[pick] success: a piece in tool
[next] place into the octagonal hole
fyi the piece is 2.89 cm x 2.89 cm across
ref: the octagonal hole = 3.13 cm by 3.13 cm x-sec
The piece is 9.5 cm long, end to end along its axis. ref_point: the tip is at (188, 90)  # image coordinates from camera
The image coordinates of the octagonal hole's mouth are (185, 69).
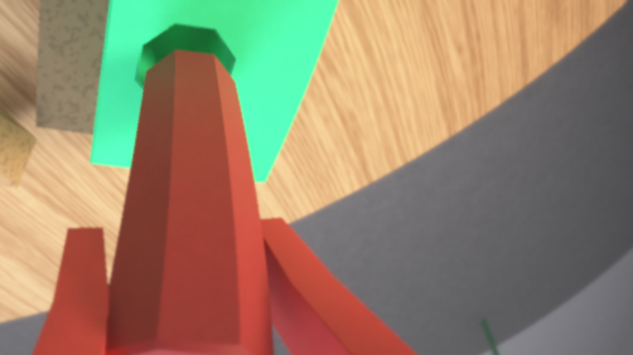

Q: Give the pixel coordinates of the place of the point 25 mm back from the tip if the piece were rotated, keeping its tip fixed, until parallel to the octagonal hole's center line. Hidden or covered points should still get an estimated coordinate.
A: (196, 139)
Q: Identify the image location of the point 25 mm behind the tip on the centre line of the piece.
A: (189, 135)
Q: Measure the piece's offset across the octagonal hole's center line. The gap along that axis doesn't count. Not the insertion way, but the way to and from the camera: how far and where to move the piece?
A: 3 mm closer to the camera
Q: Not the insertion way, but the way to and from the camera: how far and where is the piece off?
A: 3 mm too far from the camera
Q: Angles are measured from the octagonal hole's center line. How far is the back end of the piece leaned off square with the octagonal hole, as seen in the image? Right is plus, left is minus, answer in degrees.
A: -4°
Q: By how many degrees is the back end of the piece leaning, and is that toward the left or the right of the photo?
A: 4°, toward the left.
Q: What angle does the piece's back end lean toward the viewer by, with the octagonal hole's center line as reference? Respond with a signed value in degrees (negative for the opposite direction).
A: 4
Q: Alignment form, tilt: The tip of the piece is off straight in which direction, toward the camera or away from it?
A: The tip is off straight by 4° away from the camera.
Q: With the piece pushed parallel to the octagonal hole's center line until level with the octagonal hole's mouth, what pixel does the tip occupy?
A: (185, 76)
